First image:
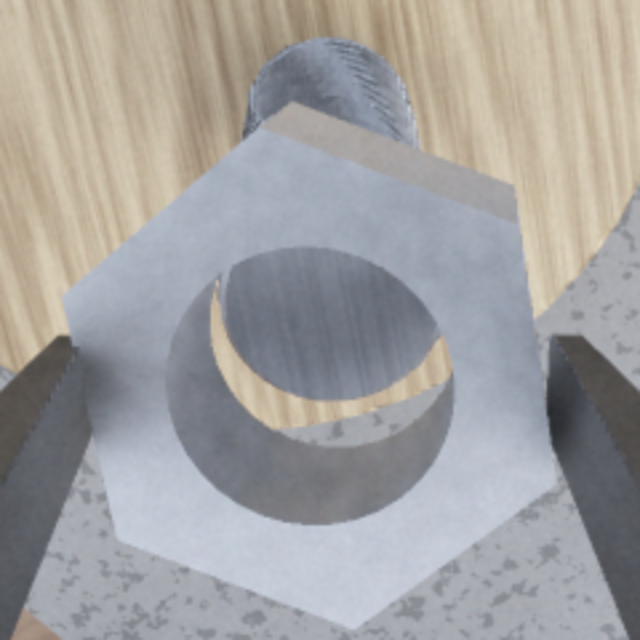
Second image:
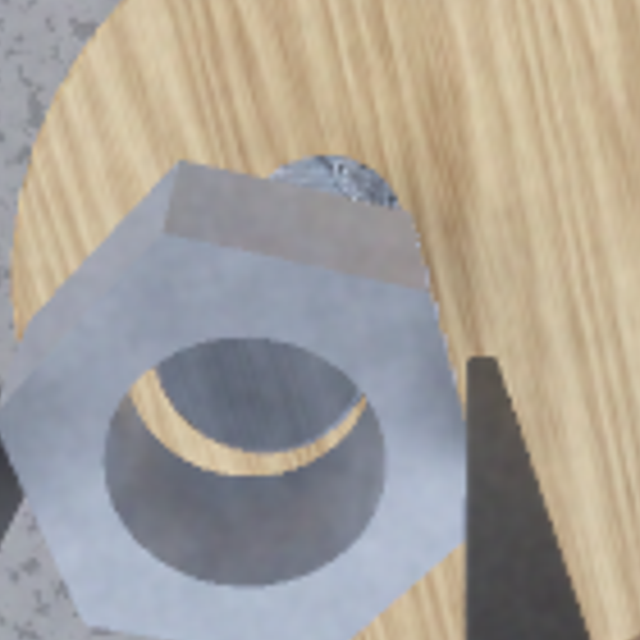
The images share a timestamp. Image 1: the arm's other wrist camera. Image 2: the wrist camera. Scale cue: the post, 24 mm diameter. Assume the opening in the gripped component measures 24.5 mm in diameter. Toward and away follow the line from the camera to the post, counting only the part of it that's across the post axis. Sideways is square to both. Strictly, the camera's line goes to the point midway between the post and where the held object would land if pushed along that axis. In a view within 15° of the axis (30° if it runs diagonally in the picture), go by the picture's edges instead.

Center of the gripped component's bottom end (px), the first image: [333, 328]
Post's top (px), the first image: [332, 304]
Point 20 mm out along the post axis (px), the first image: [334, 395]
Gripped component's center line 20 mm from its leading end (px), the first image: [309, 388]
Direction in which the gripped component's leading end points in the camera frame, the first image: [0.11, -0.26, 0.96]
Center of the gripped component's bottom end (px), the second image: [249, 367]
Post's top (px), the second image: [259, 349]
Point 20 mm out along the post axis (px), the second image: [226, 406]
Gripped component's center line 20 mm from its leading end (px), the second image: [245, 465]
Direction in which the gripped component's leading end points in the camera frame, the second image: [-0.14, -0.50, 0.85]
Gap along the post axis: 0.62 cm
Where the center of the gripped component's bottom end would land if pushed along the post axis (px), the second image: [258, 350]
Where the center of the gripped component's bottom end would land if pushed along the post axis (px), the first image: [333, 302]
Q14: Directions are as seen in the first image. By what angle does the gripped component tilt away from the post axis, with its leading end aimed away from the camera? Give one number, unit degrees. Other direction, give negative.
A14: 10
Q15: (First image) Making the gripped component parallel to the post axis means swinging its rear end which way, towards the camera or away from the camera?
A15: Away
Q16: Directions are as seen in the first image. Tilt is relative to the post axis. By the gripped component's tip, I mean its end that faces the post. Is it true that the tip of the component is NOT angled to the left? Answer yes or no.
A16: yes
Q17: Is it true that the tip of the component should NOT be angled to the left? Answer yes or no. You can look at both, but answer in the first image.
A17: no
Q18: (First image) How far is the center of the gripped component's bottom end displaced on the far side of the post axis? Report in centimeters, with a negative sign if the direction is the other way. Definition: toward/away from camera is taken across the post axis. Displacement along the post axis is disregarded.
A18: -0.02
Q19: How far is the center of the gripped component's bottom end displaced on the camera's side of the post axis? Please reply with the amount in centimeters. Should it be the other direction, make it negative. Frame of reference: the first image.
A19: 0.02
